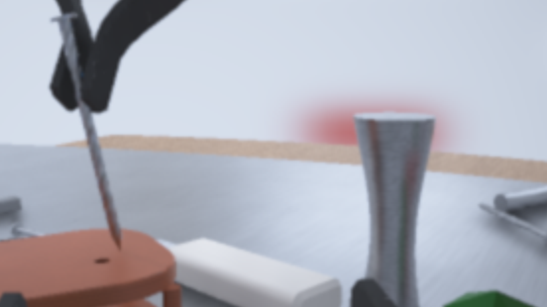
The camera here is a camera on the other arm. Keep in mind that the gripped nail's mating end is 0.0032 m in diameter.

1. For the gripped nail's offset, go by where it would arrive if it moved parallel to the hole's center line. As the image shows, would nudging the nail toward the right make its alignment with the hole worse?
Yes
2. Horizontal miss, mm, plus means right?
5 mm
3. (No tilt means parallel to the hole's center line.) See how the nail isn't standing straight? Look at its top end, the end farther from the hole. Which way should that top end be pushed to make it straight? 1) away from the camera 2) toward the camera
1
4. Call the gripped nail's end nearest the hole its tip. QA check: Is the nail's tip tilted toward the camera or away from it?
The tip is tilted 3° away from the camera.
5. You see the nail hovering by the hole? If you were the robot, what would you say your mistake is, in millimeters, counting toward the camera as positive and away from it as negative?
-8 mm
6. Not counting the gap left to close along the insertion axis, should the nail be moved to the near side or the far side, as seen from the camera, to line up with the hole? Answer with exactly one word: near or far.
near
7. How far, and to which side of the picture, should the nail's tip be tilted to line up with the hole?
9° to the left
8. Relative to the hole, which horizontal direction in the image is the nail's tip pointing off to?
Right
